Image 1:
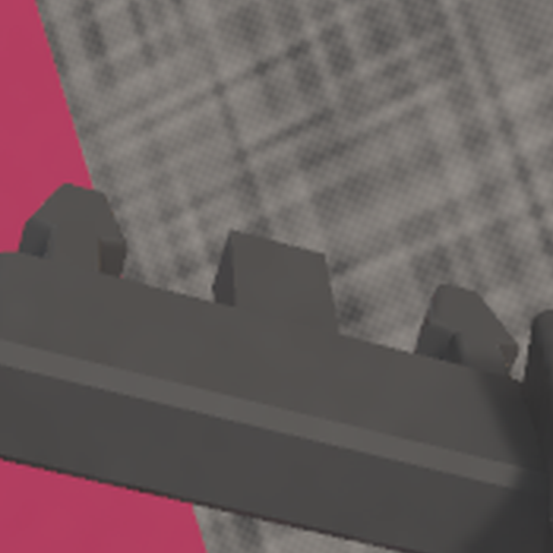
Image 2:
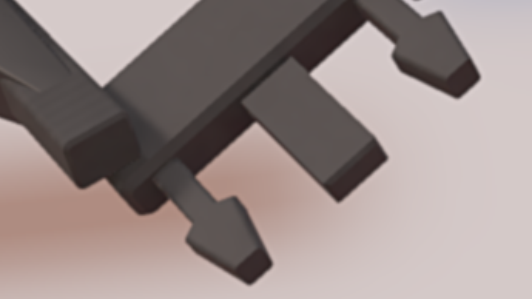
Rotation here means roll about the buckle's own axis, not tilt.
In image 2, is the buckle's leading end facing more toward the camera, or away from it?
Toward
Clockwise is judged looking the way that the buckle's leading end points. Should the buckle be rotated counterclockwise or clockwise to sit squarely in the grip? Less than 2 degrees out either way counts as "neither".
Counterclockwise
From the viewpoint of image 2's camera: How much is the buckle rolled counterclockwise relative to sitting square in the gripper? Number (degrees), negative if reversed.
17
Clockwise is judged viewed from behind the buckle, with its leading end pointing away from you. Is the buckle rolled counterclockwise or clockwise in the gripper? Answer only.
Clockwise
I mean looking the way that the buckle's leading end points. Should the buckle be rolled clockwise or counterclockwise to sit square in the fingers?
Counterclockwise
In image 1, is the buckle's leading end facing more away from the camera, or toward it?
Away
